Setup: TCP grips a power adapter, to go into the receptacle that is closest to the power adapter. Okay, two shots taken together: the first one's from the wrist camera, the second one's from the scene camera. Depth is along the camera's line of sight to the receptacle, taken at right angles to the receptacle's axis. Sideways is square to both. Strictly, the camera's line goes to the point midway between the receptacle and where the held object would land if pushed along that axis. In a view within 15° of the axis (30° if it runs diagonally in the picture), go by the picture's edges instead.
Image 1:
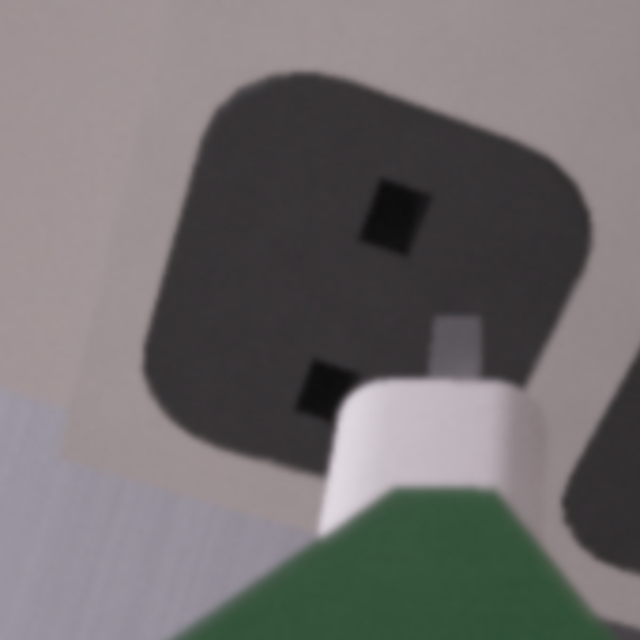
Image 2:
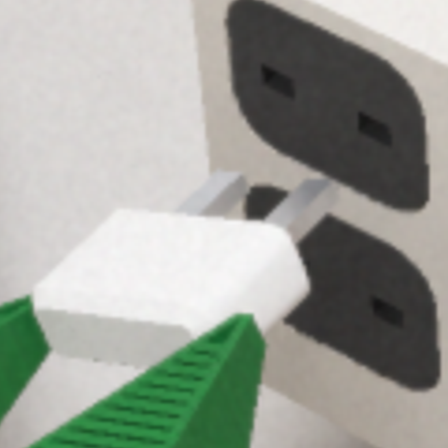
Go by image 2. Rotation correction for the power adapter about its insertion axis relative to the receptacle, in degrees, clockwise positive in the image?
+21

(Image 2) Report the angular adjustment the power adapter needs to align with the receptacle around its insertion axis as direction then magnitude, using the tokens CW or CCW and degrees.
CW 21

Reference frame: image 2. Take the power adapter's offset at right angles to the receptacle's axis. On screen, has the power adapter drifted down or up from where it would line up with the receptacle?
Down

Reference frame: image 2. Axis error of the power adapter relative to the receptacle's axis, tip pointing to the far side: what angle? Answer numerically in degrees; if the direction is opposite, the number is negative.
+2

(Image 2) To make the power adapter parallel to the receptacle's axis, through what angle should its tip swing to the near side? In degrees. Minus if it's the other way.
+2

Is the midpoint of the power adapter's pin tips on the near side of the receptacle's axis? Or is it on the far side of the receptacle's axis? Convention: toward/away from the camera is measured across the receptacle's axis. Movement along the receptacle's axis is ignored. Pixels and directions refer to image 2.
far side

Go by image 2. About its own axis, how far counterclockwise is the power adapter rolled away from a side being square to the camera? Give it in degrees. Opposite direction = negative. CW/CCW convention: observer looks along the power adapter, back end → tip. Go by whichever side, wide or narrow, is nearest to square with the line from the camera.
-34
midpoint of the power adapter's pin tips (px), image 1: (461, 441)
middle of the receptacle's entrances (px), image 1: (359, 309)
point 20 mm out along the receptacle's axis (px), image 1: (331, 446)
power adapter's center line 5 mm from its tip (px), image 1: (459, 474)
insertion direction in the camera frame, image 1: [0.02, -0.65, 0.76]
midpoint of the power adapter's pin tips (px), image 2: (279, 182)
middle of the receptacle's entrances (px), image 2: (326, 105)
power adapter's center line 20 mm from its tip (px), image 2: (212, 249)
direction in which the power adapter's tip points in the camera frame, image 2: [0.57, -0.52, 0.63]
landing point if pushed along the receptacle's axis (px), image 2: (316, 150)
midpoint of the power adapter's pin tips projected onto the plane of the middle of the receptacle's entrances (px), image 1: (469, 372)
